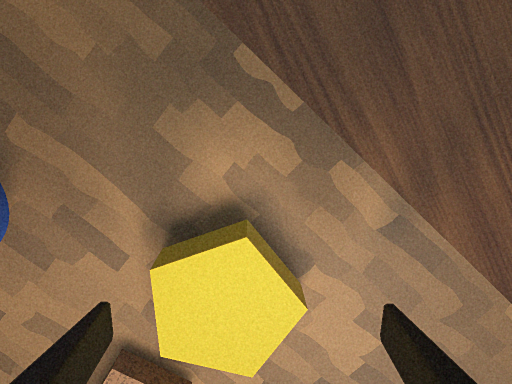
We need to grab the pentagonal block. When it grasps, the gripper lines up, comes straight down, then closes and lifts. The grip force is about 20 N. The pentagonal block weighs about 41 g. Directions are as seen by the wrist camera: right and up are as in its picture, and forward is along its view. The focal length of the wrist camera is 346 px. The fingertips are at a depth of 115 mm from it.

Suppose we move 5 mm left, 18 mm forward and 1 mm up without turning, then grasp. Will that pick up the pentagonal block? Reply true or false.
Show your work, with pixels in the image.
Open fingertips: (117, 298) and (352, 300)
Their height above the table: 15 mm
Way in: clear.
The fingers overlap it by 3 mm from their tips.
Width at the pads: 57 mm
Once gripped, the pads press on it head-on.
Weight: about 41 g
Center of mass: (225, 298), 4 mm horizontally from the middle of where it's gripped
The pads can hold that.
Answer: true

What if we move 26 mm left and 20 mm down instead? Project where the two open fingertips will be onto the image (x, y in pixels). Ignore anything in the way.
(33, 379) and (304, 380)

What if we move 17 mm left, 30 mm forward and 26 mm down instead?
(101, 354) and (315, 355)

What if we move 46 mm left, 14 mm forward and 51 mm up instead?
(3, 168) and (246, 172)
